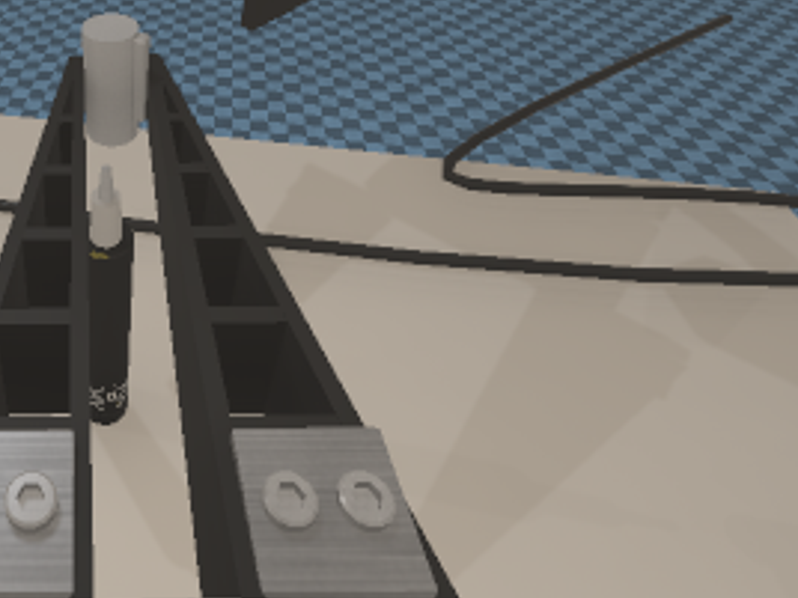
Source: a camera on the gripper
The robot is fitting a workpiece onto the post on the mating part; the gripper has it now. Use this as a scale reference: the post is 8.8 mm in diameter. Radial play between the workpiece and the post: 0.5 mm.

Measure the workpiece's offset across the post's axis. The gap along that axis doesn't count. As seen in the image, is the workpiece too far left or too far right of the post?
Too far right
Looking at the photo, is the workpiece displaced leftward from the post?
No
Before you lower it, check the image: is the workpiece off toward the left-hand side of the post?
No
